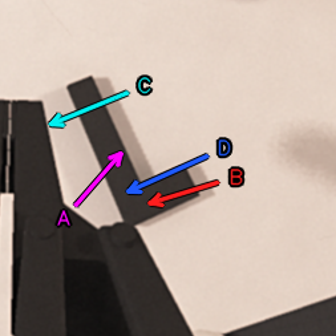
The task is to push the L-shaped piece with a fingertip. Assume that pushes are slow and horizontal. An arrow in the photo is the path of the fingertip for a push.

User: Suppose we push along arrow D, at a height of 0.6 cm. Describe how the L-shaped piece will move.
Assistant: It slides, and turns clockwise by about 40° (seen from above).
